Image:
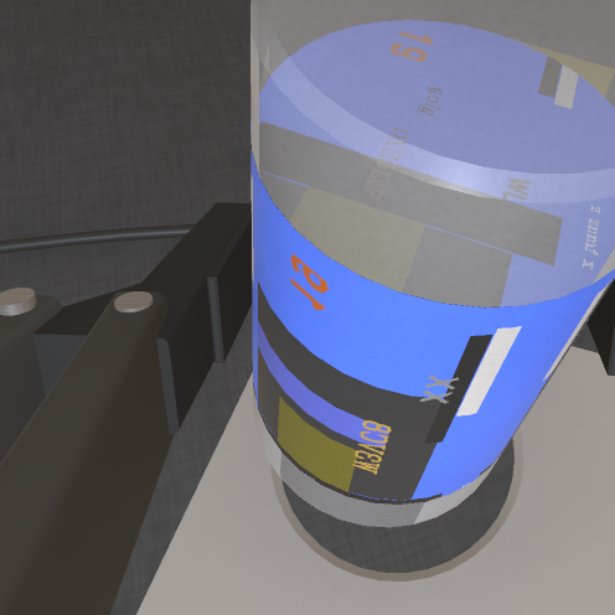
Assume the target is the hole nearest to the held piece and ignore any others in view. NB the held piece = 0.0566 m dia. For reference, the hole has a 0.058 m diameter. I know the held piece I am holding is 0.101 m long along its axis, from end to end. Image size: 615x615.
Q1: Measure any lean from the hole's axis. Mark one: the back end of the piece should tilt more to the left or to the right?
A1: left
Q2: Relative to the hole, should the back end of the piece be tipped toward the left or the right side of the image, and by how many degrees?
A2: Toward the left side, 7 degrees
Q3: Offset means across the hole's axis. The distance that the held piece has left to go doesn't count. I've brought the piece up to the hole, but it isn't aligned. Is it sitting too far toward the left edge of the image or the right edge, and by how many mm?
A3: The left edge, 4 mm
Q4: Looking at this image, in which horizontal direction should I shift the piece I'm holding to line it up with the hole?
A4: To the right.
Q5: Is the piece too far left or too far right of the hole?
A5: left
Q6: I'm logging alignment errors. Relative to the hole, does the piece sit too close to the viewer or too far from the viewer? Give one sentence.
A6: It sits too far from the viewer.
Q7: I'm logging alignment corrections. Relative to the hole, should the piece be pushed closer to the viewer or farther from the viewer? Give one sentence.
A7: It should be pushed closer to the viewer.
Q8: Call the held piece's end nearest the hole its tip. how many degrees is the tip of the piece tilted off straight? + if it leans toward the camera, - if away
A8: +2°
